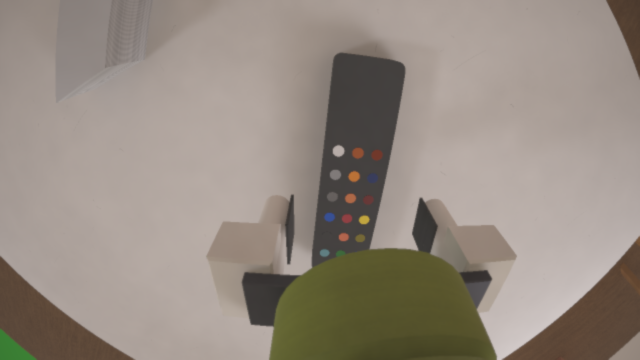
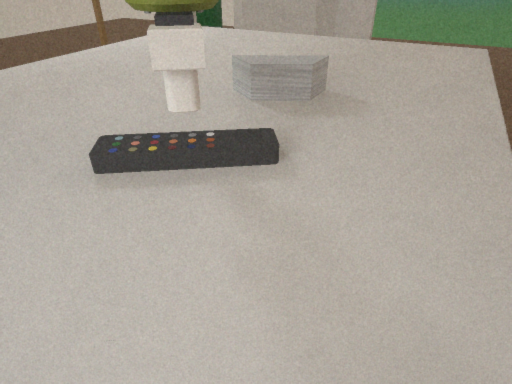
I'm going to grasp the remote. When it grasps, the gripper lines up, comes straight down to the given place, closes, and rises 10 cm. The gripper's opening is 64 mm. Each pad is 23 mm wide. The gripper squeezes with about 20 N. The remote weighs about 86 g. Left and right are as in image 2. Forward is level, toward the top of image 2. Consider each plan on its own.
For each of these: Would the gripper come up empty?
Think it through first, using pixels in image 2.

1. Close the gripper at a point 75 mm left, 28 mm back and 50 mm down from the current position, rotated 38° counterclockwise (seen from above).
Open fingertips: (74, 151) and (113, 176)
Their height above the table: 8 mm
Way in: clear.
The fingers overlap it by 8 mm from their tips.
They meet a corner or a slope.
That's too steep for friction to hold.
Answer: Yes

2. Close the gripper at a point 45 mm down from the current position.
Open fingertips: (188, 129) and (190, 160)
Their height above the table: 13 mm
Way in: clear.
The fingers overlap it by 4 mm from their tips.
Width at the pads: 42 mm
Once gripped, the pads press on it head-on.
Weight: about 86 g
Center of mass: (188, 149), 1 mm horizontally from the middle of where it's gripped
The pads can hold that.
Answer: No

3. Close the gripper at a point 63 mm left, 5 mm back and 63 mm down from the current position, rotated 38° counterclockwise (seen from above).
Open fingertips: (102, 153) and (140, 176)
Their height above the table: -5 mm
Way in: a finger hits the remote at (148, 149).
Answer: Yes

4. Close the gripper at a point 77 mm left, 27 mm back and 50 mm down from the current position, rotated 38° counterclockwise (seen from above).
Open fingertips: (73, 151) and (112, 176)
Their height above the table: 8 mm
Way in: clear.
The fingers overlap it by 8 mm from their tips.
They meet a corner or a slope.
That's too steep for friction to hold.
Answer: Yes

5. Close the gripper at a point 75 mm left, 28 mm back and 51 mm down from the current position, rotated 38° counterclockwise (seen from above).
Open fingertips: (75, 153) and (114, 177)
Their height above the table: 7 mm
Way in: clear.
The fingers overlap it by 10 mm from their tips.
They meet a corner or a slope.
That's too steep for friction to hold.
Answer: Yes

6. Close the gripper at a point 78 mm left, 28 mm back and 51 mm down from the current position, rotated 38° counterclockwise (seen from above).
Open fingertips: (72, 153) and (110, 178)
Their height above the table: 7 mm
Way in: clear.
The fingers overlap it by 10 mm from their tips.
They meet a corner or a slope.
That's too steep for friction to hold.
Answer: Yes

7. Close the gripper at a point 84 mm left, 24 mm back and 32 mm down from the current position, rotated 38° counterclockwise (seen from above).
Open fingertips: (61, 131) and (99, 153)
Their height above the table: 26 mm
Way in: clear.
Between the pads: nothing. They close 9 mm short of it.
Answer: Yes

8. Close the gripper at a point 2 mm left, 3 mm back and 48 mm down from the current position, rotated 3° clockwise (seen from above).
Open fingertips: (187, 133) and (185, 165)
Their height above the table: 10 mm
Way in: clear.
The fingers overlap it by 7 mm from their tips.
Width at the pads: 41 mm
Once gripped, the pads press on it head-on.
Weight: about 86 g
Center of mass: (188, 149), 1 mm horizontally from the middle of where it's gripped
The pads can hold that.
Answer: No
